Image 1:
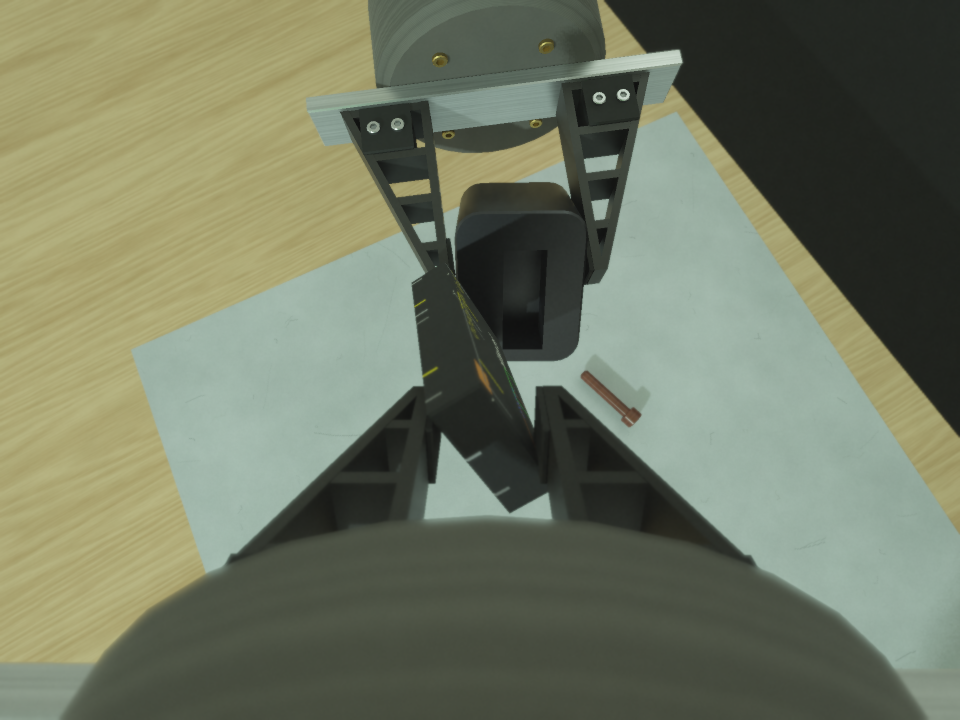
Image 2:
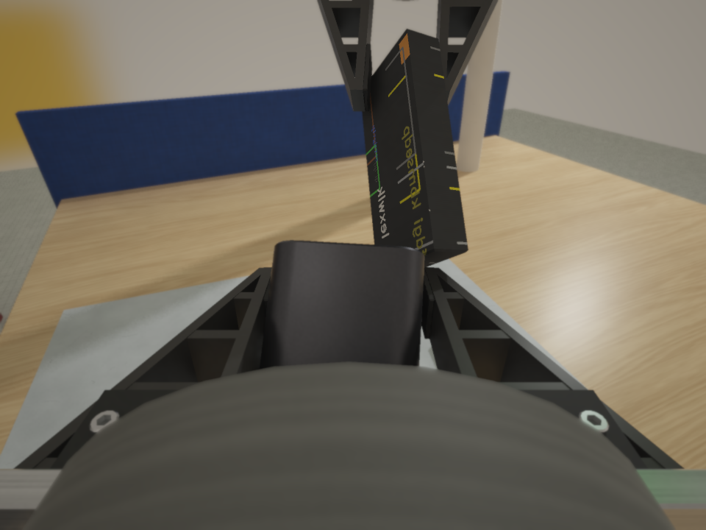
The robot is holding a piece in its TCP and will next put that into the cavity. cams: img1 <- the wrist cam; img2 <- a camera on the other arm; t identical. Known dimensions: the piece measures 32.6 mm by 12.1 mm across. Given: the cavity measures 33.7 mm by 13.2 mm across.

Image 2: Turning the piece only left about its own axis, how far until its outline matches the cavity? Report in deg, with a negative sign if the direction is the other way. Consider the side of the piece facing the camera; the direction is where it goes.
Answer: 30.3
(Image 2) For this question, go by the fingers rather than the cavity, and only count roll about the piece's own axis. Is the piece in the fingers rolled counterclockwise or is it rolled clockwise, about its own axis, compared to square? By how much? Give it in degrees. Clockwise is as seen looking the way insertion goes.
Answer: counterclockwise, 30.3 deg
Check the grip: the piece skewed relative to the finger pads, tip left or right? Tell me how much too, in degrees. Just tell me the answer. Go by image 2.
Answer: right, 9.2 deg
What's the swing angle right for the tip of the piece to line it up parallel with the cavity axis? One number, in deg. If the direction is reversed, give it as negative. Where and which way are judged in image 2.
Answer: -9.2
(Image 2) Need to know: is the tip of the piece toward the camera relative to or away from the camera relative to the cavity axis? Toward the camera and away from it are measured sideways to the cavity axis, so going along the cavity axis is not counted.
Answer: away
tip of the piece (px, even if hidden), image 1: (456, 312)
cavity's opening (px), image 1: (523, 302)
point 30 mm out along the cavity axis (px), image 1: (530, 346)
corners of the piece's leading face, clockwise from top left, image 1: (413, 282), (444, 263), (495, 339), (467, 356)
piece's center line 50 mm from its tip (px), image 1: (480, 397)
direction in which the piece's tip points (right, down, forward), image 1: [-0.14, -0.48, 0.86]
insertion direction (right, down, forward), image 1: [0.02, -0.49, 0.87]
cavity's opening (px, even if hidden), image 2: (350, 265)
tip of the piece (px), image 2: (418, 264)
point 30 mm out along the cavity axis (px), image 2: (358, 176)
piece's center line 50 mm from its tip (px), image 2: (402, 121)
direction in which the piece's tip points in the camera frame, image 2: [0.08, 0.98, -0.20]
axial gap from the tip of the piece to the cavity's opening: 2 mm
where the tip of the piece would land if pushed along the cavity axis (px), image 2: (418, 271)
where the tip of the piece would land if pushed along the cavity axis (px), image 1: (456, 309)
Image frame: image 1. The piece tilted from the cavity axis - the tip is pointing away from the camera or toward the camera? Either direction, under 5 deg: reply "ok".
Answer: ok
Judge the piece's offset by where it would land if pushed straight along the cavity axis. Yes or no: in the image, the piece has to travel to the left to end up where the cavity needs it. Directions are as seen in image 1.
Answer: No
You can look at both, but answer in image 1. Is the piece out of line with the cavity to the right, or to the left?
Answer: left
